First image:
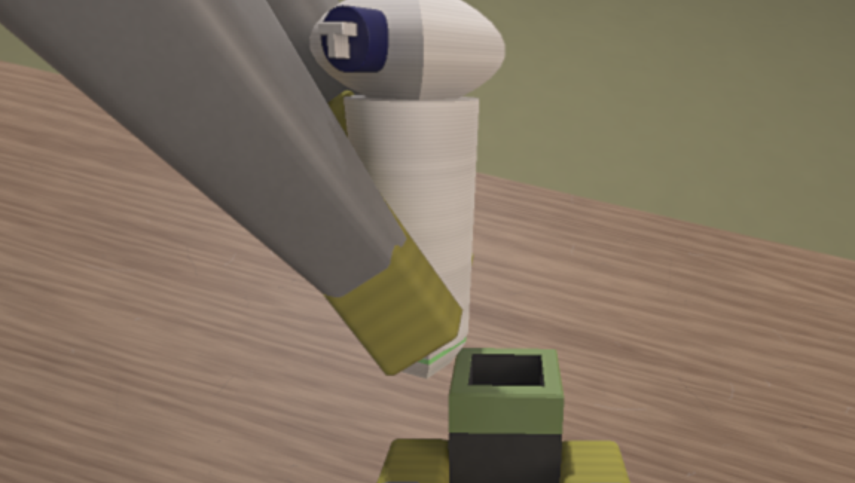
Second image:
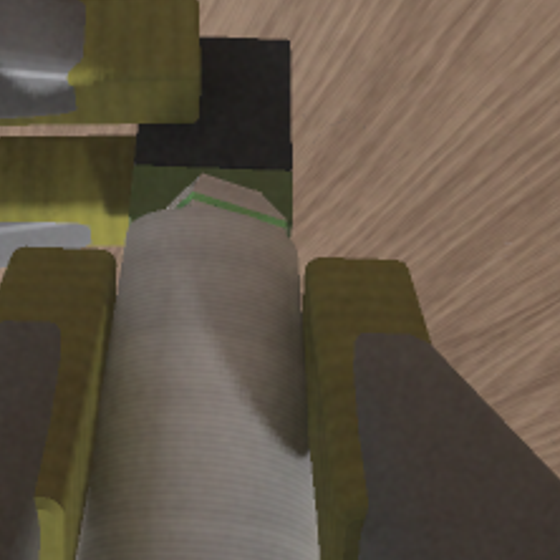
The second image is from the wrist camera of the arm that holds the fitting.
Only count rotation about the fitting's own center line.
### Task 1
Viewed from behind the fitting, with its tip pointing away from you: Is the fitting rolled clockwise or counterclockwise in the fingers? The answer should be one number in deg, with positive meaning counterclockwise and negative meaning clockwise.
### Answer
-28
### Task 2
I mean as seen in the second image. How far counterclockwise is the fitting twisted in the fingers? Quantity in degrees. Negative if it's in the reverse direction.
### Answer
-28
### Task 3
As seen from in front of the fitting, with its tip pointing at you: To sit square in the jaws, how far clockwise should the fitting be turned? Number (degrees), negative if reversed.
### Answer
+28
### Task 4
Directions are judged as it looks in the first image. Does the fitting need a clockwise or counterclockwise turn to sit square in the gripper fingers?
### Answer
counterclockwise
